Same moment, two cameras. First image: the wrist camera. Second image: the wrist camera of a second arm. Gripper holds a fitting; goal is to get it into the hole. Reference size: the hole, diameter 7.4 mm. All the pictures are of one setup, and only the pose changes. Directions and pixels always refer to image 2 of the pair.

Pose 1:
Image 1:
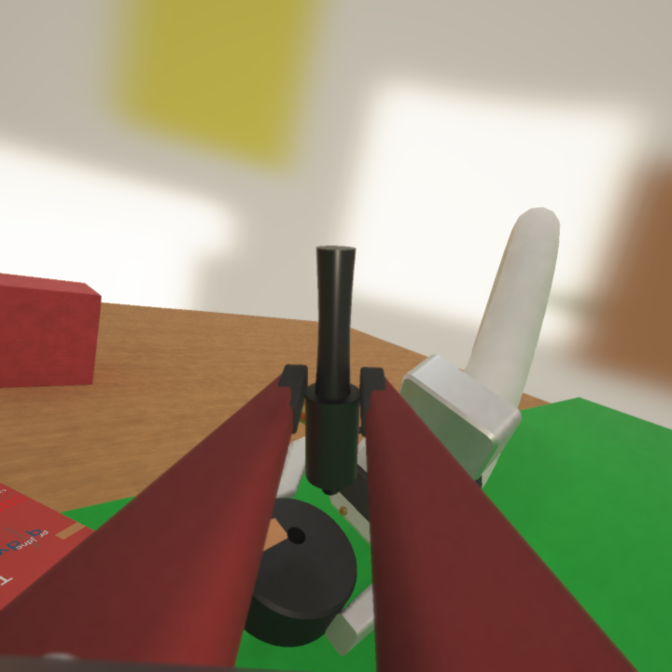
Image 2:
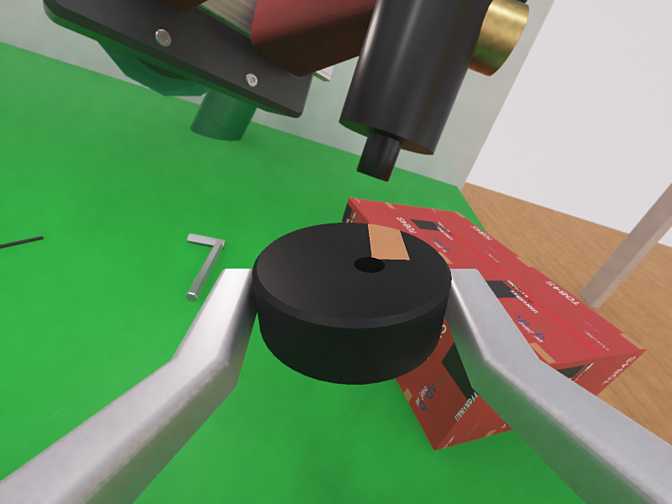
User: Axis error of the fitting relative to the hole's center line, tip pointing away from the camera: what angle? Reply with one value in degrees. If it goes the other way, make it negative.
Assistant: -14
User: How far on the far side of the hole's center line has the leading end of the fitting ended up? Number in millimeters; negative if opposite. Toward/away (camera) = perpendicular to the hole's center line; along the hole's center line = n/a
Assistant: -5.5

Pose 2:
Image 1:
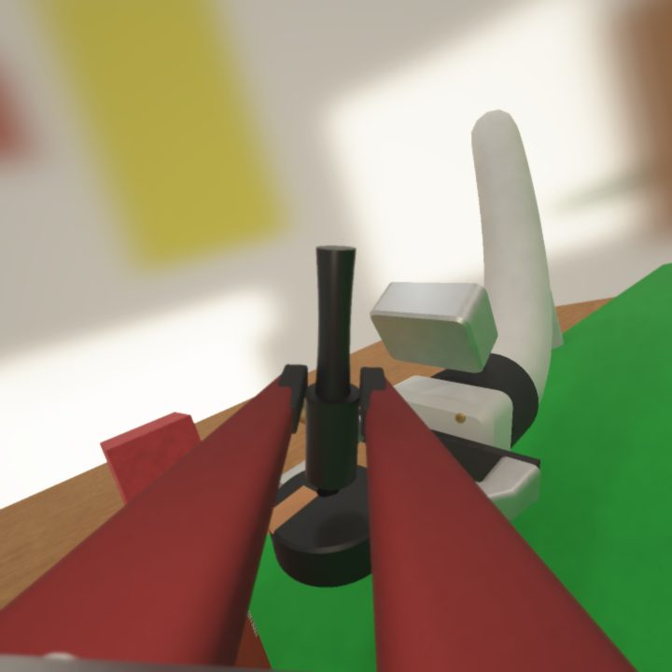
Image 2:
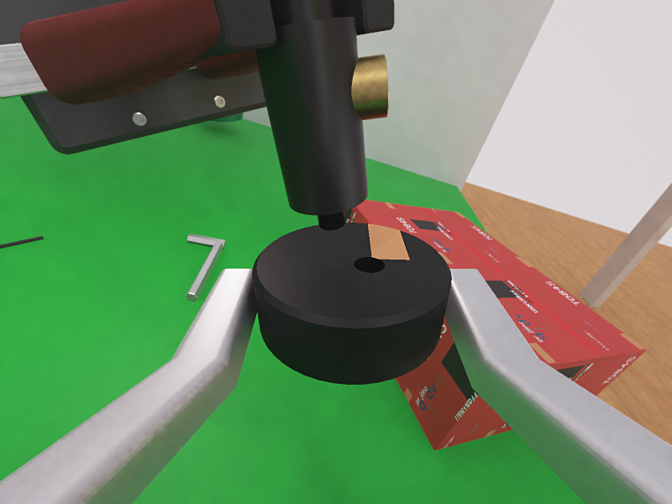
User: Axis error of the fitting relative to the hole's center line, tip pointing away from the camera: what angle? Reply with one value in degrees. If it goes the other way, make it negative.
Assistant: 6
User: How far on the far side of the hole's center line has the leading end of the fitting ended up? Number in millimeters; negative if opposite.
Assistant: 5.0

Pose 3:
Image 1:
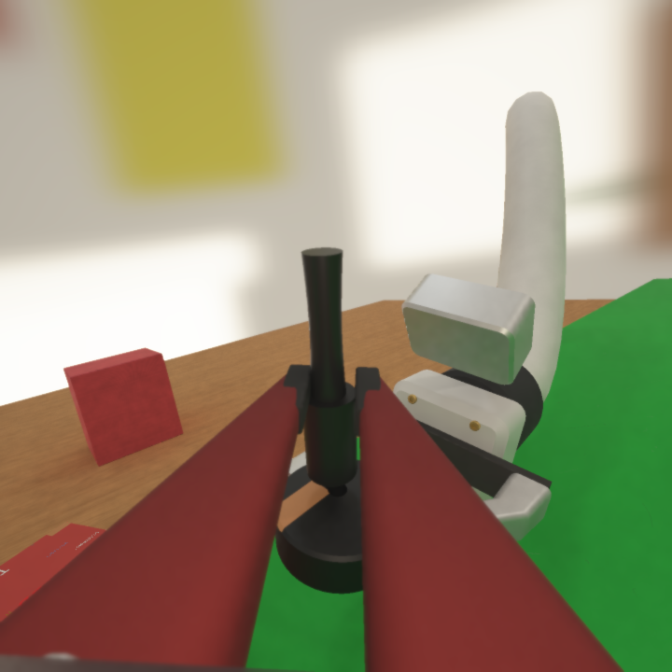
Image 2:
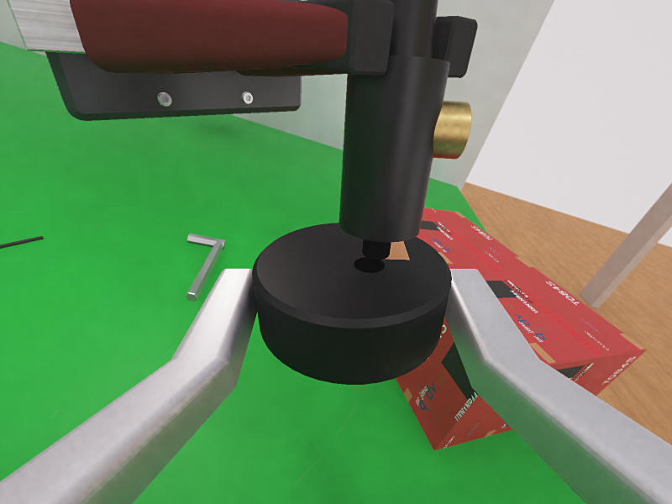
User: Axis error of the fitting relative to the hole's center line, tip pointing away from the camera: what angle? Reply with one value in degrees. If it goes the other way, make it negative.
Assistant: -2
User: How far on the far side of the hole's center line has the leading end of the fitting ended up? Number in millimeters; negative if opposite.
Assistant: 1.2
